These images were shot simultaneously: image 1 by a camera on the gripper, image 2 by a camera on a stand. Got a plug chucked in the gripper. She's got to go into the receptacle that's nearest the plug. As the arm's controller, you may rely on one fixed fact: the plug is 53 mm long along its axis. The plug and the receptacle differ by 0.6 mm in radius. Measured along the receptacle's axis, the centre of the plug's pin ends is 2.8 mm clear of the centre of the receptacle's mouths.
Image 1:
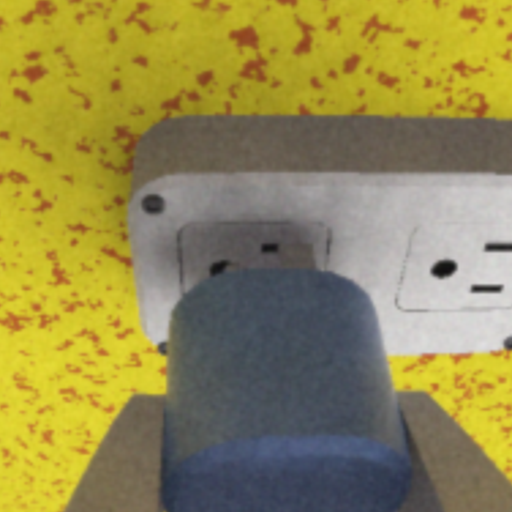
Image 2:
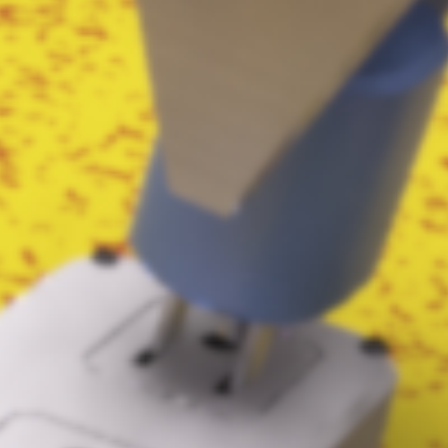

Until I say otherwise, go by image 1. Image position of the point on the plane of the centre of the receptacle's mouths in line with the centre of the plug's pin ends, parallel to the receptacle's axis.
x=265, y=260

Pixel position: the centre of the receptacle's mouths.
x=253, y=270

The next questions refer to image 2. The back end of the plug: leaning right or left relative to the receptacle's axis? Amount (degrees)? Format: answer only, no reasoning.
5° right

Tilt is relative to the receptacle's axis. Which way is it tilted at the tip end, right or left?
left

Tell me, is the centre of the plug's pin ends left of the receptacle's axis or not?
No

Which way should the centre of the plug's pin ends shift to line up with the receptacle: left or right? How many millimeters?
2.1 mm left

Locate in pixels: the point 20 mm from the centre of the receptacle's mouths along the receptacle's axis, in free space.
x=228, y=231

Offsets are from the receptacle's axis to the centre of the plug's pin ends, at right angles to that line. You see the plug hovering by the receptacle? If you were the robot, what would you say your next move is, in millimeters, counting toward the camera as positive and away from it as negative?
-3.2 mm

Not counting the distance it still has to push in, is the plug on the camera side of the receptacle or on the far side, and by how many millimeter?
On the camera side, 3.2 mm.

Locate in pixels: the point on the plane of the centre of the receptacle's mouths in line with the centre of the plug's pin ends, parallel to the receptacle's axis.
x=215, y=369

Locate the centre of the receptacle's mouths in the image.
x=203, y=356

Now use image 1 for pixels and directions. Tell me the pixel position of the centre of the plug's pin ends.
x=266, y=270

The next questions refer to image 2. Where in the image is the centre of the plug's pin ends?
x=219, y=352

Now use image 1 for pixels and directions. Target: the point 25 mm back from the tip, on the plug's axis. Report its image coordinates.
x=276, y=368

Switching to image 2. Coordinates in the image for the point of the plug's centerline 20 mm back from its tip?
x=258, y=231

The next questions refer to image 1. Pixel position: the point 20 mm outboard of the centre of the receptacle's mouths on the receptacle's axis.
x=256, y=352

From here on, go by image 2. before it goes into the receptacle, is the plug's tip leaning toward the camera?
no

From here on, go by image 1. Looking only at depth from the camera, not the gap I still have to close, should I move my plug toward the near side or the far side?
Toward the far side.
